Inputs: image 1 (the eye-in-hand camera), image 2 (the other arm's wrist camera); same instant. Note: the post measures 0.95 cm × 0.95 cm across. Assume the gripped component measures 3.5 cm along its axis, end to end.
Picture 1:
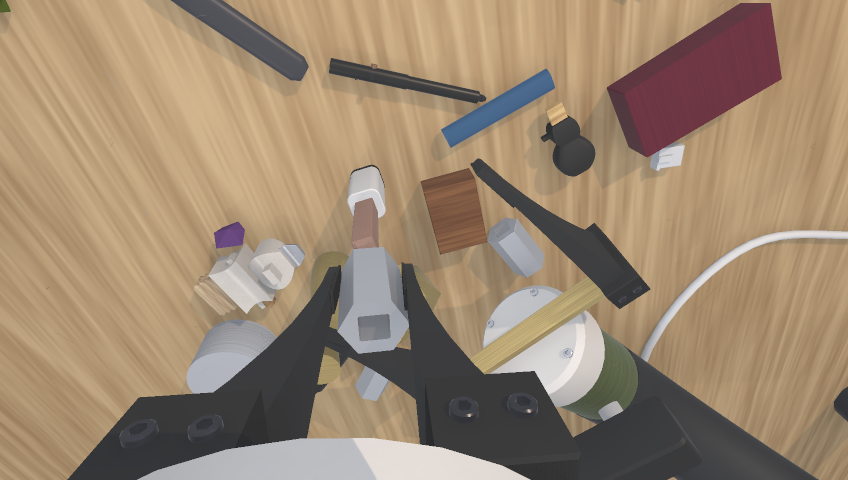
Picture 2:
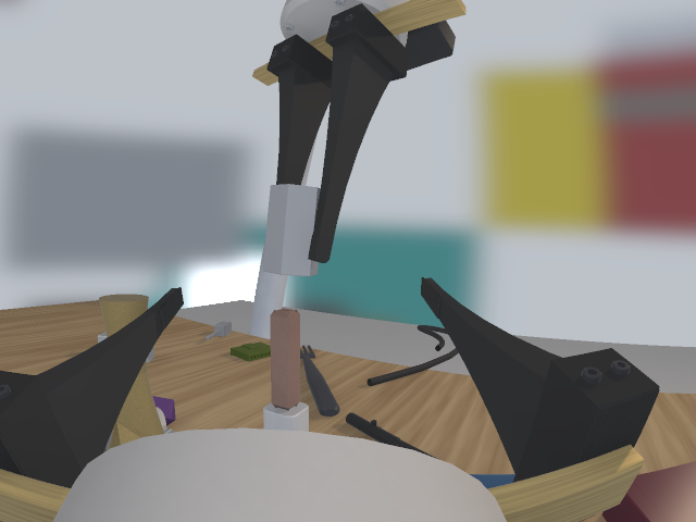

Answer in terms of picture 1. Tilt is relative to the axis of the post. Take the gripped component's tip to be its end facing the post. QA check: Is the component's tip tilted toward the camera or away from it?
The tip is tilted 2° away from the camera.
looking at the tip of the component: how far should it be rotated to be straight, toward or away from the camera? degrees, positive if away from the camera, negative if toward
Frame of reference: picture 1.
-2°
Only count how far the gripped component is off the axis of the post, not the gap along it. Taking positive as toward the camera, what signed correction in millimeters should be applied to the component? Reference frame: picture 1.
-0.8 mm
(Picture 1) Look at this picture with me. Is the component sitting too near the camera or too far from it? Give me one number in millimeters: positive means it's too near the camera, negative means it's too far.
+0.8 mm
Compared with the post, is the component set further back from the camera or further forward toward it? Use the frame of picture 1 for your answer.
Further forward
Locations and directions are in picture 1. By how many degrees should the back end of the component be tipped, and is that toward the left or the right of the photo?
3°, toward the left.
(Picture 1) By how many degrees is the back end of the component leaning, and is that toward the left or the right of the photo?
3°, toward the right.
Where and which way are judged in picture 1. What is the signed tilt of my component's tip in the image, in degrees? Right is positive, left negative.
-3°
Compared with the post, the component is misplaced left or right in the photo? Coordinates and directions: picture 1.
Right
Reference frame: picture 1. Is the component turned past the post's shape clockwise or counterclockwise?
clockwise
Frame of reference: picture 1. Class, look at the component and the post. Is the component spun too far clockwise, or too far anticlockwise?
clockwise
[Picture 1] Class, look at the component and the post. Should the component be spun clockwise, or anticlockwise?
anticlockwise
